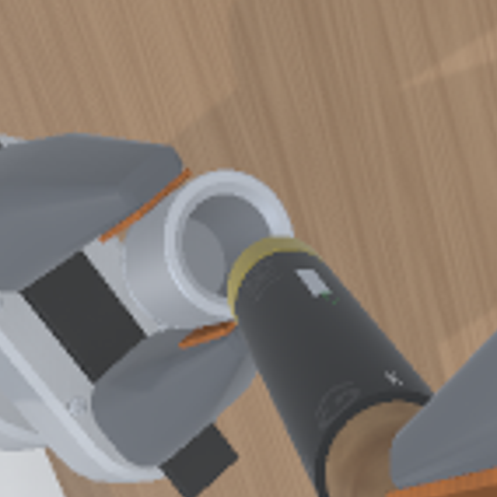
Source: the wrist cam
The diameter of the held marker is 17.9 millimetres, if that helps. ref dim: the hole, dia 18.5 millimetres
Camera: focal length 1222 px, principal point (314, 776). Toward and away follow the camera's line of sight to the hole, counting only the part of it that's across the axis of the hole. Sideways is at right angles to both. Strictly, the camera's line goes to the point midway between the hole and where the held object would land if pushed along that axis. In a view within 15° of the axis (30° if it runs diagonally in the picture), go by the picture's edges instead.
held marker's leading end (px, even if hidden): (278, 290)
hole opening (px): (231, 245)
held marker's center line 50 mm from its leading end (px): (332, 376)
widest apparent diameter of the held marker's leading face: 97 px
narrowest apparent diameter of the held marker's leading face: 91 px
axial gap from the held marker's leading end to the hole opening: 30.8 mm
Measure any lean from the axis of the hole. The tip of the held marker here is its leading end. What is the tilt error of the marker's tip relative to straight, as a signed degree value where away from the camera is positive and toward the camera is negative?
+15.3°
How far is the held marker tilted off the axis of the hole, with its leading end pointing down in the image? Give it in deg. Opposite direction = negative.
-13.4
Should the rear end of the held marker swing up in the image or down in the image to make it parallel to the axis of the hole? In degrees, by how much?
up, 13.4°
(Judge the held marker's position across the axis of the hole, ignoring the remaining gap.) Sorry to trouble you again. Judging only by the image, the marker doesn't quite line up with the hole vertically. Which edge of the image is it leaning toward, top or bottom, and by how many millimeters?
Bottom, 9.7 mm
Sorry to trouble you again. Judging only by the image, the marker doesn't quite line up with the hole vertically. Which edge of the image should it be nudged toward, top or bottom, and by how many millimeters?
Top, 9.7 mm
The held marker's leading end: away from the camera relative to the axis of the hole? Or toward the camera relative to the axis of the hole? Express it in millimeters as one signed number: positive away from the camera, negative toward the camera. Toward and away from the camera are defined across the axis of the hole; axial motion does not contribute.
-4.6
